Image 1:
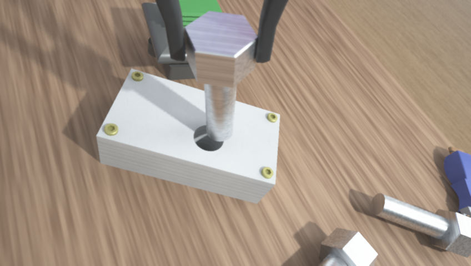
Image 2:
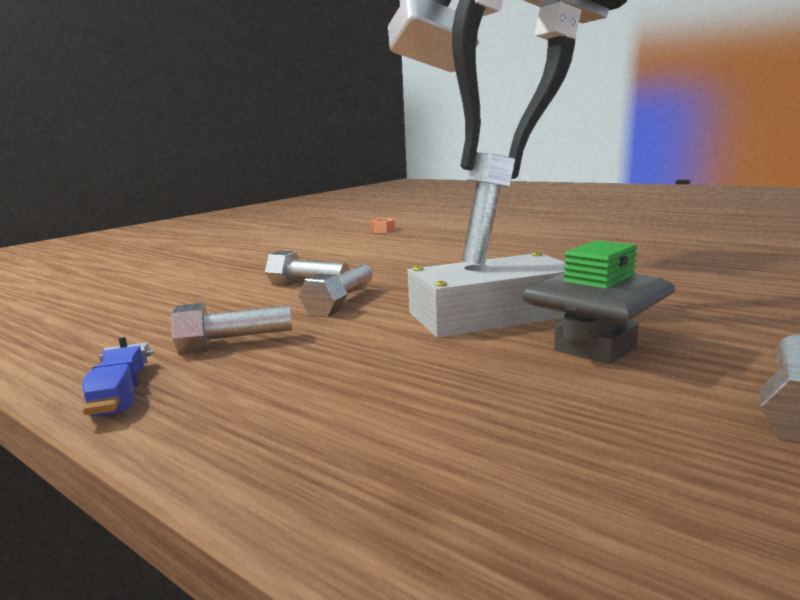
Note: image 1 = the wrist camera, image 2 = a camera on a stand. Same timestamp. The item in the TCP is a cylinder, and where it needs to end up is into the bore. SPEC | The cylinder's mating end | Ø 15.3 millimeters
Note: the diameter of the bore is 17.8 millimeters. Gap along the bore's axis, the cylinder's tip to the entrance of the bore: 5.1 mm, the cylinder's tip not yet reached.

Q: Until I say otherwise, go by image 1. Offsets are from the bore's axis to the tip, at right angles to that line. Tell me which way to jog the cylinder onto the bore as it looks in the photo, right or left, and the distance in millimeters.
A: Left, 4.1 millimeters
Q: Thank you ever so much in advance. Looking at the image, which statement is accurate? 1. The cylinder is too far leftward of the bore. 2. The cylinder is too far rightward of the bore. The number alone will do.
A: 2
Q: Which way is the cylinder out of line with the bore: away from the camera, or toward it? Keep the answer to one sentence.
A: It is out of line away from the camera.
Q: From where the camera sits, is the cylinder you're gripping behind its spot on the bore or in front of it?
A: Behind
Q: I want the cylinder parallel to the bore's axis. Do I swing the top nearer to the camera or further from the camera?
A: further
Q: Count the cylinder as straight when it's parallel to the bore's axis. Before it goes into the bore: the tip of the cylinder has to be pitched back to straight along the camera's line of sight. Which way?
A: Toward the lens
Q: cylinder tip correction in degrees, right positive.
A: -13
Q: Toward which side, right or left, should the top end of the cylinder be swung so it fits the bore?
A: right
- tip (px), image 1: [219, 130]
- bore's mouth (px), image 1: [208, 137]
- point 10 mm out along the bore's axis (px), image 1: [212, 128]
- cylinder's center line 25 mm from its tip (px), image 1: [220, 101]
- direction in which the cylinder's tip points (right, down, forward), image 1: [-0.05, 0.56, 0.82]
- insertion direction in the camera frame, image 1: [-0.28, 0.54, 0.79]
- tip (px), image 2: [473, 262]
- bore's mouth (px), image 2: [477, 267]
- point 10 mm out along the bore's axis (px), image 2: [477, 252]
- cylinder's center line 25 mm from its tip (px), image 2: [481, 223]
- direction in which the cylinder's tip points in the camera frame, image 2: [-0.16, 0.97, 0.20]
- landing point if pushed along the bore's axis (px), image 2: [473, 269]
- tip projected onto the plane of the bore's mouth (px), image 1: [217, 135]
